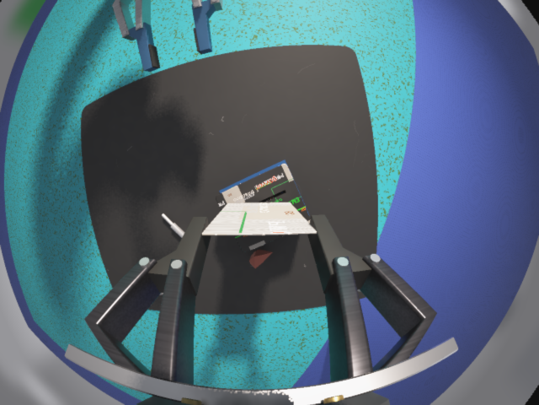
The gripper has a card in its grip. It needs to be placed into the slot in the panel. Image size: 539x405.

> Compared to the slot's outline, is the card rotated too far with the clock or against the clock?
with
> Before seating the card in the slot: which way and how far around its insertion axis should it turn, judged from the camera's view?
counterclockwise 24°
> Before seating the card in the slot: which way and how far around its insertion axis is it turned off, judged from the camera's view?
clockwise 24°
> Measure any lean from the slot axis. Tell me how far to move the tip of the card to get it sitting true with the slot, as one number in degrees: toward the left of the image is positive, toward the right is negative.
-3°
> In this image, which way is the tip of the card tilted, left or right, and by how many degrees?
Left, 3 degrees
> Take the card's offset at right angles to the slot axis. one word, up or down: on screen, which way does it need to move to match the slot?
down
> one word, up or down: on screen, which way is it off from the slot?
up
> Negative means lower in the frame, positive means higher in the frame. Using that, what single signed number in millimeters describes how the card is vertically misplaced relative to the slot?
+2 mm
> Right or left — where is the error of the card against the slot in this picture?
Right
